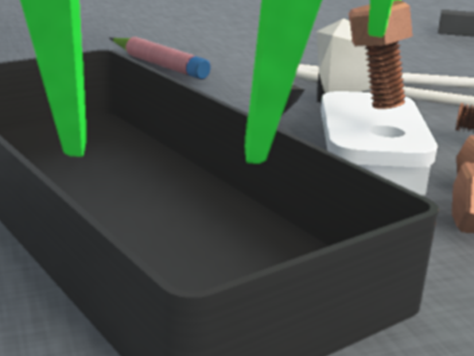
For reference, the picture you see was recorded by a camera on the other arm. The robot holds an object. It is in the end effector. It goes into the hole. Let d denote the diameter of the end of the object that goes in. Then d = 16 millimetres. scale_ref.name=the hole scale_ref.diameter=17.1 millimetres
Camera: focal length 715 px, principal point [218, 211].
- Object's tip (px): [388, 105]
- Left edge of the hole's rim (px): [368, 129]
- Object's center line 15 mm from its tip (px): [385, 73]
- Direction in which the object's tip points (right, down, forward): [0.19, 0.92, 0.35]
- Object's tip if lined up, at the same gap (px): [390, 105]
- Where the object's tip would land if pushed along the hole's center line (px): [385, 131]
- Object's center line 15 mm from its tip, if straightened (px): [393, 73]
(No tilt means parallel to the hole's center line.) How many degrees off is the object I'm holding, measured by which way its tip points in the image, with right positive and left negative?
13.8°
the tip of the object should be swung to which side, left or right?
left
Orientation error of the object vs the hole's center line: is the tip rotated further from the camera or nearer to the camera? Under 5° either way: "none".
none
